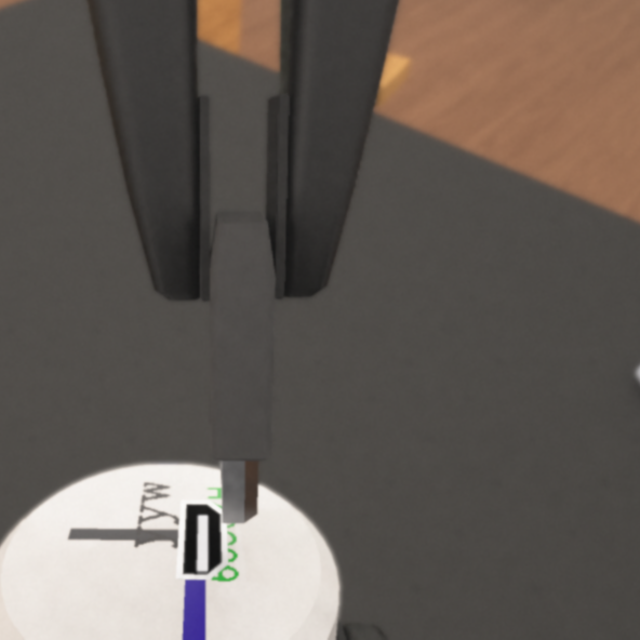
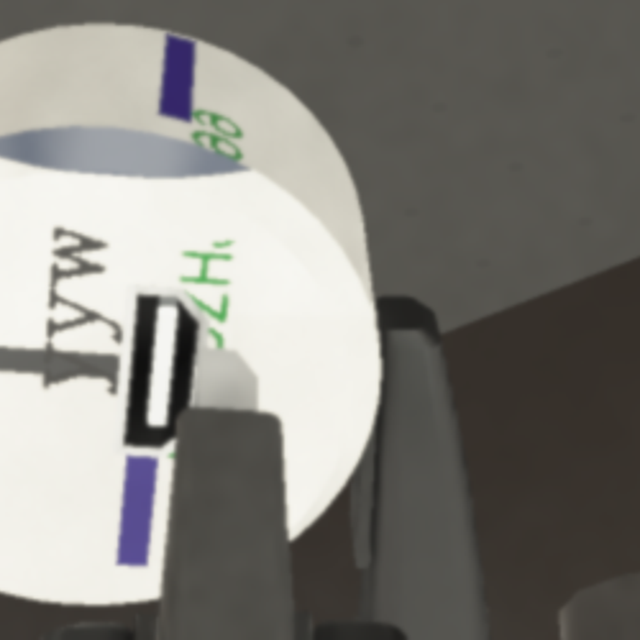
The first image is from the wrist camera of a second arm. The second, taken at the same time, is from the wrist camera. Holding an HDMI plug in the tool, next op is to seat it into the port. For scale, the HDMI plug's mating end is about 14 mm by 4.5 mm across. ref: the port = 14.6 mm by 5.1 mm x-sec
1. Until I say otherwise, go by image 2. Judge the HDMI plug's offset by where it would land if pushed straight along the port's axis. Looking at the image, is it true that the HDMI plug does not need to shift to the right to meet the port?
Yes
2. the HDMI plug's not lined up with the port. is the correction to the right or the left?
to the left
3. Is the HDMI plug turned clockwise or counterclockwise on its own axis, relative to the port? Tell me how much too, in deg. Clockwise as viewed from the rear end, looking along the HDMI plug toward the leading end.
0°
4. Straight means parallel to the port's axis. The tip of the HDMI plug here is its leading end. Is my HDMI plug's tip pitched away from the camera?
Yes.
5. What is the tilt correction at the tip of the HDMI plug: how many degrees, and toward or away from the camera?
6° toward the camera
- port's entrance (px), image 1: (202, 537)
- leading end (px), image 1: (238, 495)
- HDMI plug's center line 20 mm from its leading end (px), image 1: (239, 352)
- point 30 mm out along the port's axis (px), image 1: (201, 333)
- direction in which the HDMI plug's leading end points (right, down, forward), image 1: [0.02, 0.96, 0.27]
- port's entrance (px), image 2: (161, 373)
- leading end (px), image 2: (221, 430)
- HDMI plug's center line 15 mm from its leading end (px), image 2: (220, 565)
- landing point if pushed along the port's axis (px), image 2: (222, 373)
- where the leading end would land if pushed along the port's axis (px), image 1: (237, 535)
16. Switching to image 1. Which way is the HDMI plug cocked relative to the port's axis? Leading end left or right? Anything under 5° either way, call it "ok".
ok
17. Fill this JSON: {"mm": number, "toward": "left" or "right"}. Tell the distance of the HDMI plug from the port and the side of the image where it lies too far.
{"mm": 4.7, "toward": "right"}
